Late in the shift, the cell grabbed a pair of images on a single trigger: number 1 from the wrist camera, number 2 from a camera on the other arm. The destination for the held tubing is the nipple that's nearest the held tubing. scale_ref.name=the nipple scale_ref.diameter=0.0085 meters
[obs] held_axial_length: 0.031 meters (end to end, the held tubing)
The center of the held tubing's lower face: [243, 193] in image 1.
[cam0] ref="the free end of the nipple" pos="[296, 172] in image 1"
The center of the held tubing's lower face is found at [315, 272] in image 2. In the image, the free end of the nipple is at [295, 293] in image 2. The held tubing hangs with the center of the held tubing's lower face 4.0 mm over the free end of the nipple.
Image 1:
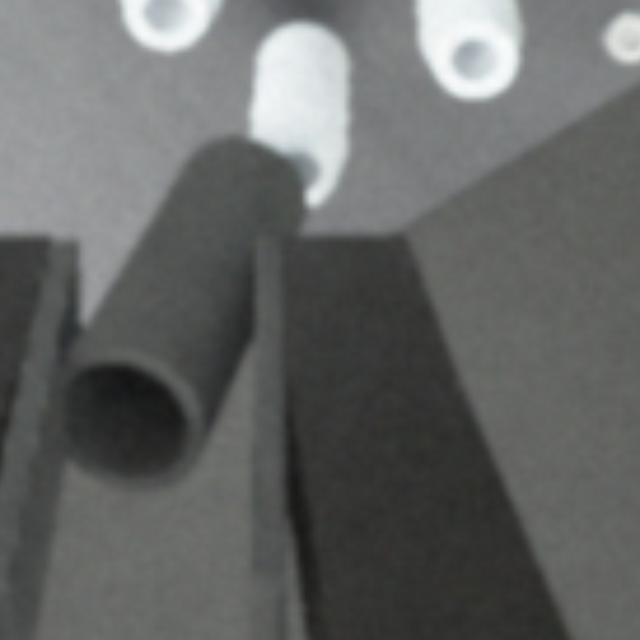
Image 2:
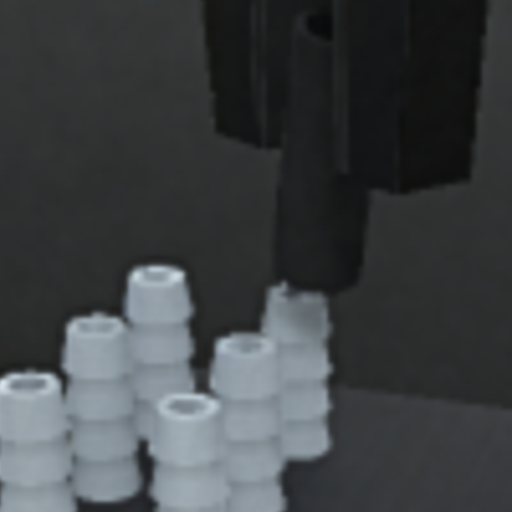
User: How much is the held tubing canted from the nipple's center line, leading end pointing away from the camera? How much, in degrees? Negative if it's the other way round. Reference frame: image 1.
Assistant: 0

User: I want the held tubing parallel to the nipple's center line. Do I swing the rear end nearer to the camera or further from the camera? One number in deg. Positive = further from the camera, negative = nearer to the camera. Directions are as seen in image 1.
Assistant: 0

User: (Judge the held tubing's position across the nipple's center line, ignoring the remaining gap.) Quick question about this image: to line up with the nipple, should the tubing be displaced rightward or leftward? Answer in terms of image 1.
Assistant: It should be displaced rightward.

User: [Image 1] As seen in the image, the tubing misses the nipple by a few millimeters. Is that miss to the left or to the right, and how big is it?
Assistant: To the left, 4.2 mm
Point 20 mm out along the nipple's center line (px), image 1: [288, 306]
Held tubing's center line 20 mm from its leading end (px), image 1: [174, 327]
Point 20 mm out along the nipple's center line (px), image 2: [295, 134]
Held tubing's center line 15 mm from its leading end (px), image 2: [328, 159]
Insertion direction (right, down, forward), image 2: [-0.05, 0.89, 0.45]
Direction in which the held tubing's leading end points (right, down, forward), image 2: [-0.16, 0.80, 0.58]
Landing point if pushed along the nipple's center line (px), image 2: [315, 303]
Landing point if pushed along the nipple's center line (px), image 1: [246, 169]

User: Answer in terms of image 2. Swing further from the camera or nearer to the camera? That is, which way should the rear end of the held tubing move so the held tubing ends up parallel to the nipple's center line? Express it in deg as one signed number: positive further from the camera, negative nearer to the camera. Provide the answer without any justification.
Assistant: 10

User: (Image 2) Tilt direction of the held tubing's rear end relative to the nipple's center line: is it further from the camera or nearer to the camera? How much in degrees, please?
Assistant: Nearer, 10°
